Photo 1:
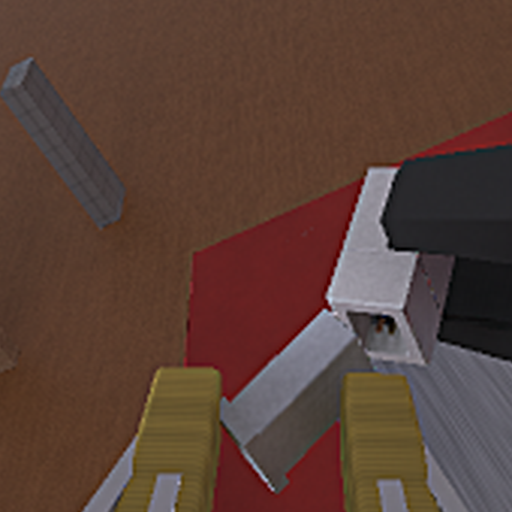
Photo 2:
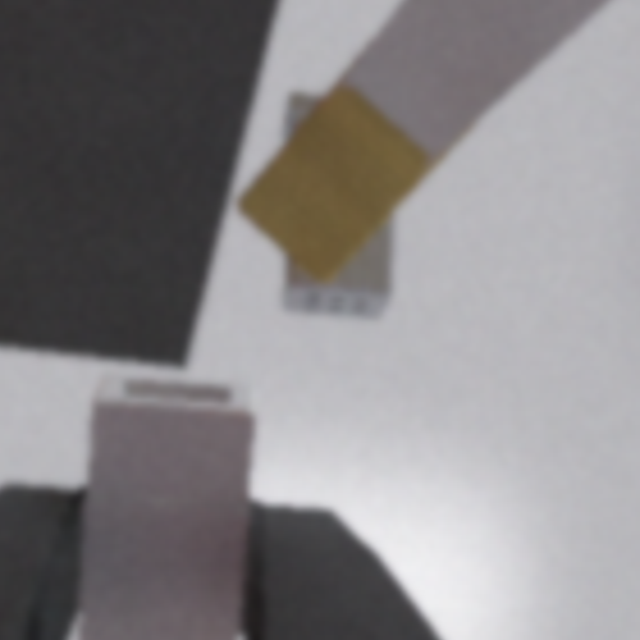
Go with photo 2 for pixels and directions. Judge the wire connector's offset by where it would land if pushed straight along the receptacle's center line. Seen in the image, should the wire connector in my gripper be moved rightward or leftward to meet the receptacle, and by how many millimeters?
Leftward, 13.1 mm
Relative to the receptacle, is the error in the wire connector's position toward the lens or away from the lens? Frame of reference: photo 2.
Toward the lens
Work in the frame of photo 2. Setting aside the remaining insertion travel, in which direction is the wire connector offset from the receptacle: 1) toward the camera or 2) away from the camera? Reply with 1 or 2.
1
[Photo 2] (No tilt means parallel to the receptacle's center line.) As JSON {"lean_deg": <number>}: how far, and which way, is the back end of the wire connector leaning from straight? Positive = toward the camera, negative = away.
{"lean_deg": -31}
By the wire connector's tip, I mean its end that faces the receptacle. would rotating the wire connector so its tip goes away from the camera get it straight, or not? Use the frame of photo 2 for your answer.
yes
